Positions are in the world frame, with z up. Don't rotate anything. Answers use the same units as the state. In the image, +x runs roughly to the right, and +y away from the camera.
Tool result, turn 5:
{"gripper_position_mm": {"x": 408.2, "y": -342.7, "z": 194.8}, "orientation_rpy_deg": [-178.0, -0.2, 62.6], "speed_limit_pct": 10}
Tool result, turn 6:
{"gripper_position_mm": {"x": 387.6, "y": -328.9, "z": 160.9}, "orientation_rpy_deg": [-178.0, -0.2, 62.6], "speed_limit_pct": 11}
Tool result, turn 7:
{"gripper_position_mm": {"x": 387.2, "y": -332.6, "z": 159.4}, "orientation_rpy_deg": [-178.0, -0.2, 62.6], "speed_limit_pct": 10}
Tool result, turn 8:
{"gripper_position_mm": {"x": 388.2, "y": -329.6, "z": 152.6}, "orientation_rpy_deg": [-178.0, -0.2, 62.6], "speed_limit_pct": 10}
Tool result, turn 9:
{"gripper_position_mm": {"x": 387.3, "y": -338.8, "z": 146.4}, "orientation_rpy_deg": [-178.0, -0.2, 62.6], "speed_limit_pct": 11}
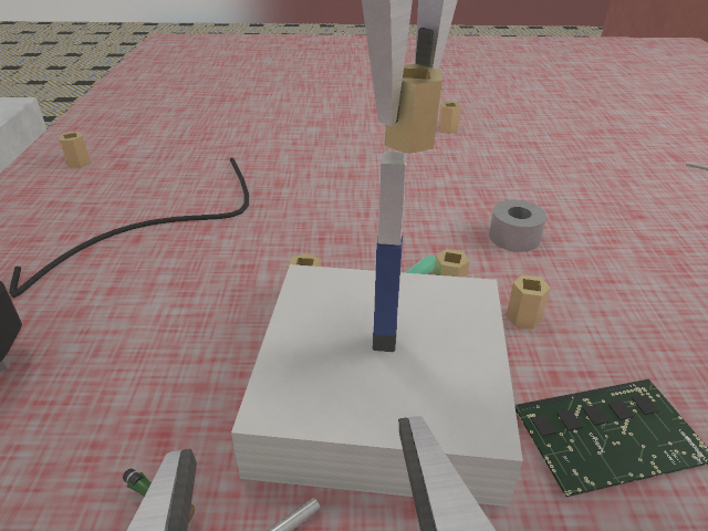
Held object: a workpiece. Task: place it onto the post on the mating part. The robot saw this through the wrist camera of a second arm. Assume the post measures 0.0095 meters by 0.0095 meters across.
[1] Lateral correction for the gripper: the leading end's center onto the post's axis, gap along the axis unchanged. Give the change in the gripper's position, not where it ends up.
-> {"x": -5.1, "y": -0.5, "z": 0.0}
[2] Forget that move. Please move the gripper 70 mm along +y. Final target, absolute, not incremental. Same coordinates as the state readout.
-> {"x": 387.3, "y": -268.8, "z": 146.4}
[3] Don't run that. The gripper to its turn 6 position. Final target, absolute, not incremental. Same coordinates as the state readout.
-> {"x": 387.6, "y": -328.9, "z": 160.9}
